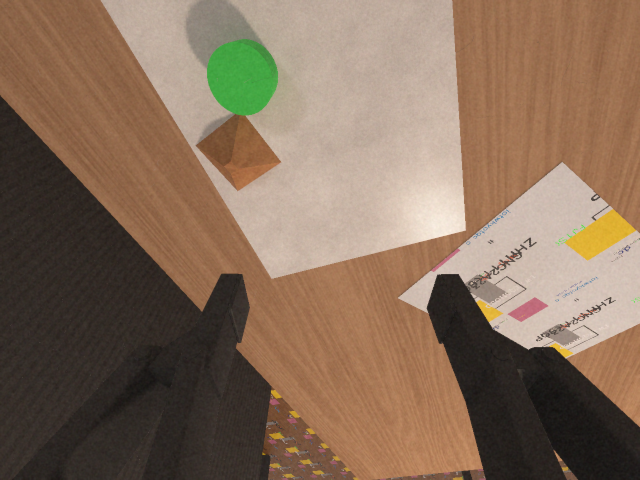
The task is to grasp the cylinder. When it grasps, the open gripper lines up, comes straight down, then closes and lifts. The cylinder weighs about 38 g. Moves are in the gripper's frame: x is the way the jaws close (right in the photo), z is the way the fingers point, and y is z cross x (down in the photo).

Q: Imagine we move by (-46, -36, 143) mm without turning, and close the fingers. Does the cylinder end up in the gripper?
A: No

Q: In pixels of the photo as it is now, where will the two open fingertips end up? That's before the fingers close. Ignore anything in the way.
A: (217, 113) and (322, 112)
